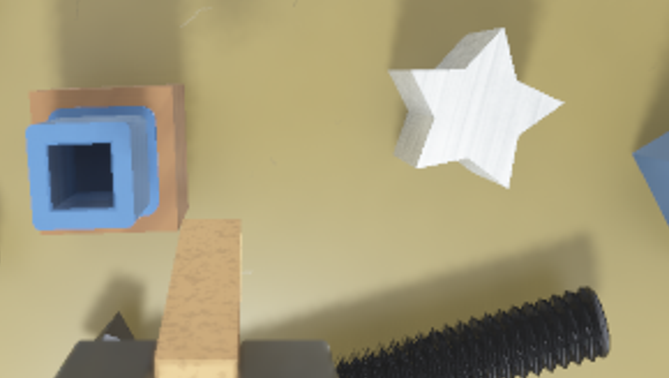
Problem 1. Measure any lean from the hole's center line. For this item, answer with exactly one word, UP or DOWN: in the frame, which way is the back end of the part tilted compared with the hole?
DOWN

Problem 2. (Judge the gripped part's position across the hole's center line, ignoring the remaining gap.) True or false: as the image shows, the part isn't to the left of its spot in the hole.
True

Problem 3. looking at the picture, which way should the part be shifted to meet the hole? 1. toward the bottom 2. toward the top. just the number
2
